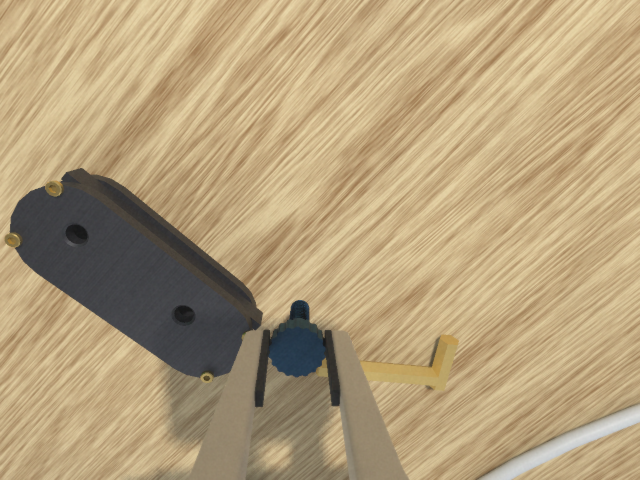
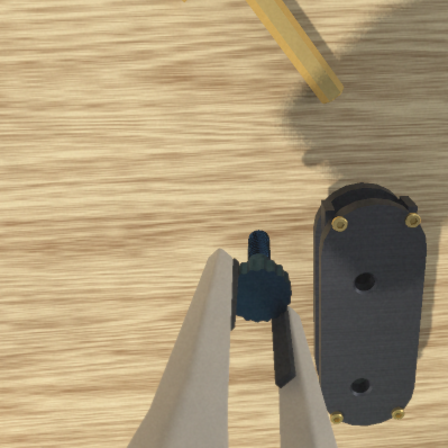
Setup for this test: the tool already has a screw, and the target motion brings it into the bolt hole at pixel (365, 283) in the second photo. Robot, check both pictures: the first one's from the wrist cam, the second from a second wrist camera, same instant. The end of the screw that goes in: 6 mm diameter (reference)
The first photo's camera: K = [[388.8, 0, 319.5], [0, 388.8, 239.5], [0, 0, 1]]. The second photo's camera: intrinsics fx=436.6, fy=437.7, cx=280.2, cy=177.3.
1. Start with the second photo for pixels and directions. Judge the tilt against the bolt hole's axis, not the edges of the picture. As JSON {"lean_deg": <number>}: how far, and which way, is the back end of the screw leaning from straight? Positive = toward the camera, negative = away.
{"lean_deg": -3.4}
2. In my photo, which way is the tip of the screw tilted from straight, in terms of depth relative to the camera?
Toward the camera
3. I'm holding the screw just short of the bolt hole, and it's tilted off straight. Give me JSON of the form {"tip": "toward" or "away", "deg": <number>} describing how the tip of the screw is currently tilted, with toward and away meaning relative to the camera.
{"tip": "toward", "deg": 3.4}
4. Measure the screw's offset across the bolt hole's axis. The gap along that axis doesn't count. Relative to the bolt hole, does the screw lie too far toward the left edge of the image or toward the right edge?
It lies too far toward the left edge.
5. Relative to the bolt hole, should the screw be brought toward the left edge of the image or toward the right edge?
It should be brought toward the right edge.
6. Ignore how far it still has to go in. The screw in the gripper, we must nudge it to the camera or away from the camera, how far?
Away from the camera, 30 mm.
